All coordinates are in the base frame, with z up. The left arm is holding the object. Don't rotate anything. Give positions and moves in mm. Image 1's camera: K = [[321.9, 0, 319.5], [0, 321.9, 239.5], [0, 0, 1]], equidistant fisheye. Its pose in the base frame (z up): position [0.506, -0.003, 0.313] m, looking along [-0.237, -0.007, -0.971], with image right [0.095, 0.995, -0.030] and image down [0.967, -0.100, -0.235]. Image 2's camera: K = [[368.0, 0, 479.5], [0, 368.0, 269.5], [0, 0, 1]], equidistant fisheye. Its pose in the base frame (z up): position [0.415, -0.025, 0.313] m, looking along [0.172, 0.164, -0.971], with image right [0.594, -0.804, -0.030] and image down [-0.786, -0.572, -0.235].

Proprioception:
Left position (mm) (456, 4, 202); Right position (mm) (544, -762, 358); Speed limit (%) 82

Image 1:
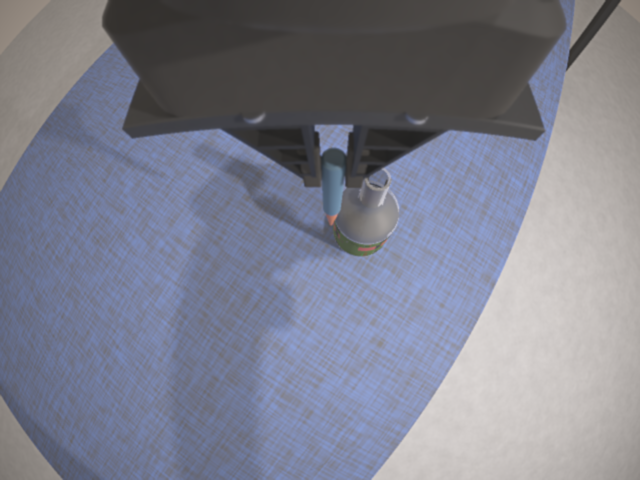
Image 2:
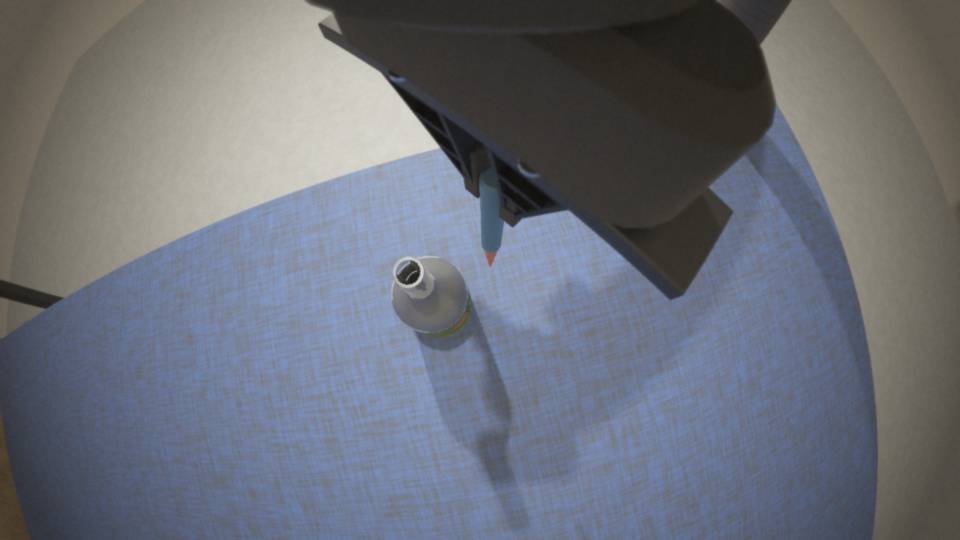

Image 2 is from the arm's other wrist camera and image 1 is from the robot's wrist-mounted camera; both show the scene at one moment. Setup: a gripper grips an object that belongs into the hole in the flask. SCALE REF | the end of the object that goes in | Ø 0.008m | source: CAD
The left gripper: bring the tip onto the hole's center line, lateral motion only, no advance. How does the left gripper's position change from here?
(-28, 33, 0)
